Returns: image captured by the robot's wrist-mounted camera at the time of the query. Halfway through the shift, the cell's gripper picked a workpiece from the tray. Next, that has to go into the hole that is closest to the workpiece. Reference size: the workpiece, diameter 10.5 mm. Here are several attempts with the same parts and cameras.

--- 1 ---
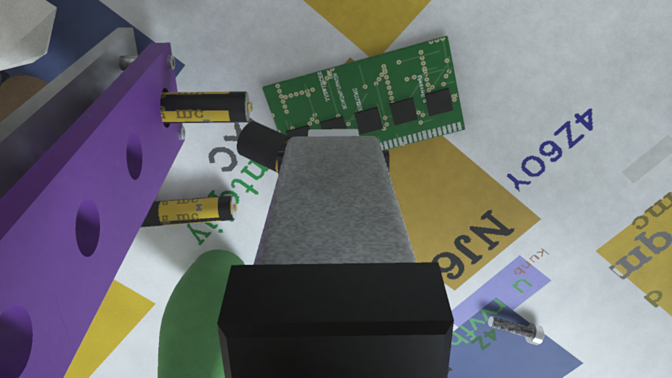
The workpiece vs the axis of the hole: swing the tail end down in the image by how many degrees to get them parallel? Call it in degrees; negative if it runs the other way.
-22.8
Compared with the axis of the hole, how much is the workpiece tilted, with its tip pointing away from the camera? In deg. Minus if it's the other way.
23.0
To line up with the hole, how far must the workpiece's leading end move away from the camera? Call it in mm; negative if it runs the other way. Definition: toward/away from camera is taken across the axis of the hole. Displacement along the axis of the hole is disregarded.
-0.6
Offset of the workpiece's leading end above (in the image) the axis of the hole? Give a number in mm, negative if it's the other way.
4.8
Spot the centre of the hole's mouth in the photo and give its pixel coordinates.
(134, 156)
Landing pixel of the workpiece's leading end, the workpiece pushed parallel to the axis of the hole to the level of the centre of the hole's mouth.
(134, 139)

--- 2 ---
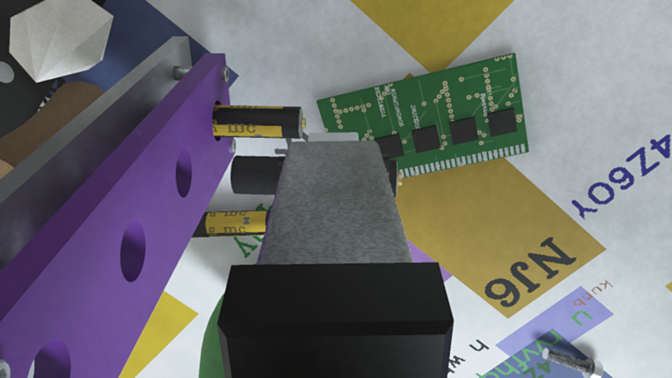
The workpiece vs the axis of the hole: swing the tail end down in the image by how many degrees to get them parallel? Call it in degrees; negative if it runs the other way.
0.1
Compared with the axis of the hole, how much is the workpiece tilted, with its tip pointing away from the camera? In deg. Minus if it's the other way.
-0.3
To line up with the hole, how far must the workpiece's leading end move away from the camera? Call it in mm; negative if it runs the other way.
0.2
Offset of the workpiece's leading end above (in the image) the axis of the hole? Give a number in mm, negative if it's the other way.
0.0
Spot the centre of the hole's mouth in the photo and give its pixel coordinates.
(184, 173)
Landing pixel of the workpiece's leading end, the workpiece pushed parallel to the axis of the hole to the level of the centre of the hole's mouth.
(183, 173)

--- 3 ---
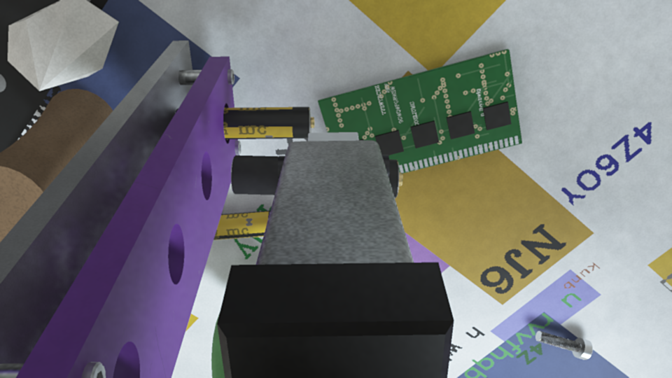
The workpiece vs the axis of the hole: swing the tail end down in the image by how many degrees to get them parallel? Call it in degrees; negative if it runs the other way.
-2.3
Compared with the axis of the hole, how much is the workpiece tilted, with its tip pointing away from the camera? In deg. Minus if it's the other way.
0.1
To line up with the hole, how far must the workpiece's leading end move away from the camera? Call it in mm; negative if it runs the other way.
4.7
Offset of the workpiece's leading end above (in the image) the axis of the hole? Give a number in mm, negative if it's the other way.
0.3
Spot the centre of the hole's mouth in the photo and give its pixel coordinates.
(206, 175)
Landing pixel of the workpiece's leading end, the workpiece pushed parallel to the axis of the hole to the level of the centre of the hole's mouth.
(203, 174)

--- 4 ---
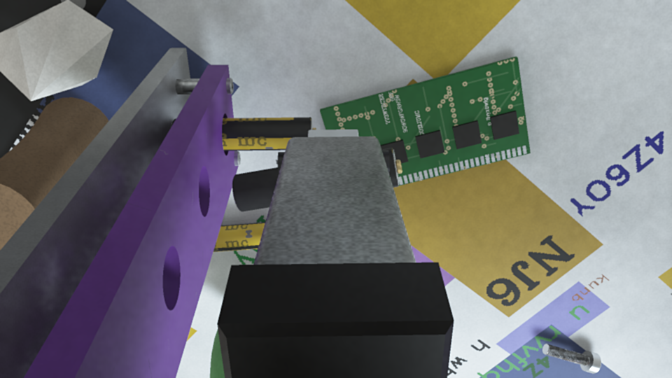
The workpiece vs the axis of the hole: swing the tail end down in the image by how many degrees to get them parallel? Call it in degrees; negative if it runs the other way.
8.4
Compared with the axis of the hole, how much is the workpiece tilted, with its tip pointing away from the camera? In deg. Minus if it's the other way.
8.1
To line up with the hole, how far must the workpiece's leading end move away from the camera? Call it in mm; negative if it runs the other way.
-6.0
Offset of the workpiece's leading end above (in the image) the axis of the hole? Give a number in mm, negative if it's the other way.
-0.6
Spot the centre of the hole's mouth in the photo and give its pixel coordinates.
(204, 191)
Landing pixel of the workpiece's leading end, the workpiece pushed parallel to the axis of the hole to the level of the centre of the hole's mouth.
(209, 193)

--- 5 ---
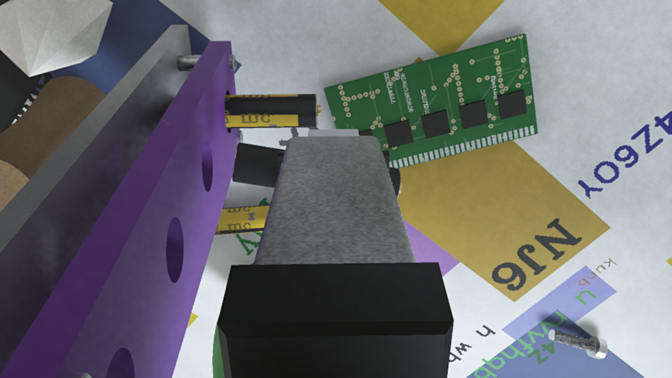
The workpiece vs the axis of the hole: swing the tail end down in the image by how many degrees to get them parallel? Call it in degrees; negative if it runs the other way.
-9.9
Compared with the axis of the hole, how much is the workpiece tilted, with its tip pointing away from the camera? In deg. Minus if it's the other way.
-8.1
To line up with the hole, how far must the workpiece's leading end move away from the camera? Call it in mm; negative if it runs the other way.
-2.2
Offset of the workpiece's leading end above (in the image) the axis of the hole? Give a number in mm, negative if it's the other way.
1.1
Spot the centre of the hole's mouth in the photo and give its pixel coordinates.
(207, 166)
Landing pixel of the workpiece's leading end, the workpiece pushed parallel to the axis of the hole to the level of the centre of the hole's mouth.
(209, 162)
